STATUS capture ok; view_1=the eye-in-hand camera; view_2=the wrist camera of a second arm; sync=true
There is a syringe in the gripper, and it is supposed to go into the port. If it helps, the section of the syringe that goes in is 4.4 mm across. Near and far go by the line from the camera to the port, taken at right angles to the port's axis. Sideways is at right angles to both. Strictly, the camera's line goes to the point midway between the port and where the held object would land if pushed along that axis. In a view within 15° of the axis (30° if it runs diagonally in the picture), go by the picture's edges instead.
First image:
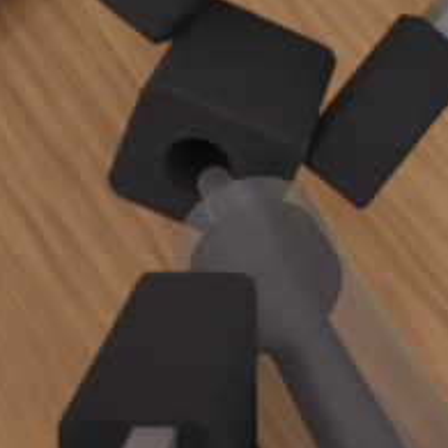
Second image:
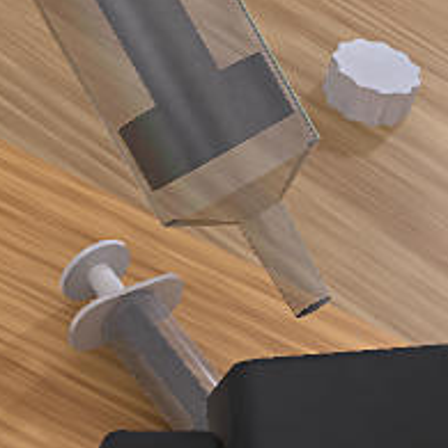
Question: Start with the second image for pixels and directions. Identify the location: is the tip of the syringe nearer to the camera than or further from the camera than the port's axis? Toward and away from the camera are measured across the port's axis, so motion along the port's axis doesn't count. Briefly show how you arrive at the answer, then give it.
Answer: The second image: tip at (313, 307), port at (336, 368)
The first image: tip at (212, 180), port at (198, 167)
Let g be the gap along the axis, d the offset away from the second image's camera, and s the offset to the right in the second image
s ≈ -1.4 mm
In the second image it looks 5.4 mm out along the axis: 0.99 g - 0.15 d = 5.4
In the first image it looks 0.6 mm out along the axis: 0.63 g + 0.76 d - 0.16 s = 0.6
Solving: g = 4.9 mm, d = -3.6 mm
So: Nearer

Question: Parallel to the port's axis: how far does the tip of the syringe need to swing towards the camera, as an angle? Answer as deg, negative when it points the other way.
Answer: 23

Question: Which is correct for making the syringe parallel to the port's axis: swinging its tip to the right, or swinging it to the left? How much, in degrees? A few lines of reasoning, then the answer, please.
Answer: Tip at (313, 307)
20 mm back along its center line: (199, 108)
If it were straight, that would be at (291, 97)
The difference has a component of 87.9 px to the left
At about 11.17 px/mm, that's 87.9 / 11.17 = 7.9 mm
Its tail end leans asin(7.9 / 20) = 23° that way, so its tip points to the right
So: Left, 23°

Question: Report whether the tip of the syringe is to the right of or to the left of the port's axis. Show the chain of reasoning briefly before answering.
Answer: Tip at (313, 307), port at (336, 368)
Gap along the axis ≈ 4.9 mm
Pushed straight in, it lands at (319, 363)
Its miss has a component of 15.8 px to the left
Scale that way ≈ 11.49 px/mm
Offset = 15.8 / 11.49 = 1.4 mm
So: Left

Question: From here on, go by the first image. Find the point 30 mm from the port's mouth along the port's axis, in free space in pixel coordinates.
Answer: (108, 353)

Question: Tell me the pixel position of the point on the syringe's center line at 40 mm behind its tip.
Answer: (347, 425)

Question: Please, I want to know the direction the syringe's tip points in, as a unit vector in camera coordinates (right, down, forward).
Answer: [-0.41, -0.38, 0.83]

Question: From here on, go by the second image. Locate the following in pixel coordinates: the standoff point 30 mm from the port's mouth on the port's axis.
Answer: (301, 62)

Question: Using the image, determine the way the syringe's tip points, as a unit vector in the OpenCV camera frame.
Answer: [0.49, 0.87, 0.05]

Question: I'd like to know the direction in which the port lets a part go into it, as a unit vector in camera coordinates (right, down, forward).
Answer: [0.12, 0.93, -0.35]

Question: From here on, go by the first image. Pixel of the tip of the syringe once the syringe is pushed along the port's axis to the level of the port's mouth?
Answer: (224, 155)
